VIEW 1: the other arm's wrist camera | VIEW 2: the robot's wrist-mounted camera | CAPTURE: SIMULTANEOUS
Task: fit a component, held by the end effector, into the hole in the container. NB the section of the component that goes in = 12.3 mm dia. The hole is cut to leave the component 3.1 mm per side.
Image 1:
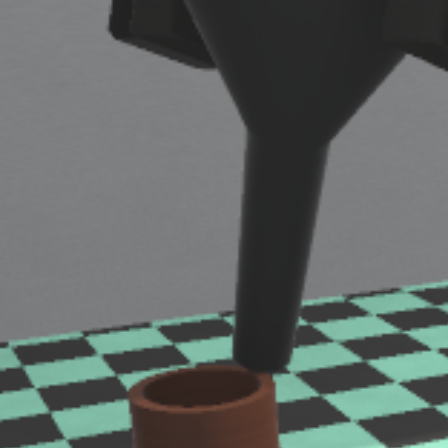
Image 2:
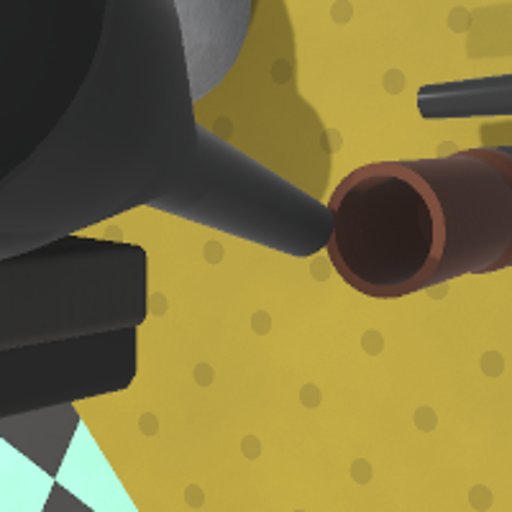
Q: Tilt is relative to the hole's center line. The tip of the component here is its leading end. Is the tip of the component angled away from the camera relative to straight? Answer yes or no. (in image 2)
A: yes
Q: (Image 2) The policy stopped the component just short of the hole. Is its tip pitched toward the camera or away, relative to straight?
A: Its tip is pitched away from the camera.
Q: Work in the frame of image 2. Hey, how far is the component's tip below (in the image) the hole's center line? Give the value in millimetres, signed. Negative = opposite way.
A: -3
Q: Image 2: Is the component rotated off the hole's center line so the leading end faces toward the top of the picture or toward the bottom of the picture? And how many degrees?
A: down, 18°
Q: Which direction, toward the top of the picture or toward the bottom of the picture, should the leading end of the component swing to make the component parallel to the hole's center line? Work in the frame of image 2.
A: up
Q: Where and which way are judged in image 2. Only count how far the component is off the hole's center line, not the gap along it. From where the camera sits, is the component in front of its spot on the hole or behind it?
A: behind
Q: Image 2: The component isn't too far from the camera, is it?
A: Yes, it is.
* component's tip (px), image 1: [261, 354]
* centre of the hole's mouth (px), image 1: [202, 387]
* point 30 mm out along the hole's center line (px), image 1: [183, 197]
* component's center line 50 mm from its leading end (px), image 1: [297, 66]
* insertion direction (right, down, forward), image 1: [0.02, 0.92, 0.38]
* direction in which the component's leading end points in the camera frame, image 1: [-0.19, 0.75, 0.63]
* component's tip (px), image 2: [305, 228]
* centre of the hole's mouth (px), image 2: [383, 230]
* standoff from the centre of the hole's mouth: 2 mm
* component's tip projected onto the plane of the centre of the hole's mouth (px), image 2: [312, 227]
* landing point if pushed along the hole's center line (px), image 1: [262, 365]
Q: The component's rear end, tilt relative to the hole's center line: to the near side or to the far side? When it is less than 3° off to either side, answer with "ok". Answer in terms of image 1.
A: near side
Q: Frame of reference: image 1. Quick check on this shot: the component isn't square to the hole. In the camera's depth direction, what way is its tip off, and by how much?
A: Away from the camera, 19°
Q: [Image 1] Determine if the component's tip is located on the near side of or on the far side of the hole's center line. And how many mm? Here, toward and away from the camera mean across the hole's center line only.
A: far side, 9 mm
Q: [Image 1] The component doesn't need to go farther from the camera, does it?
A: No, it doesn't.
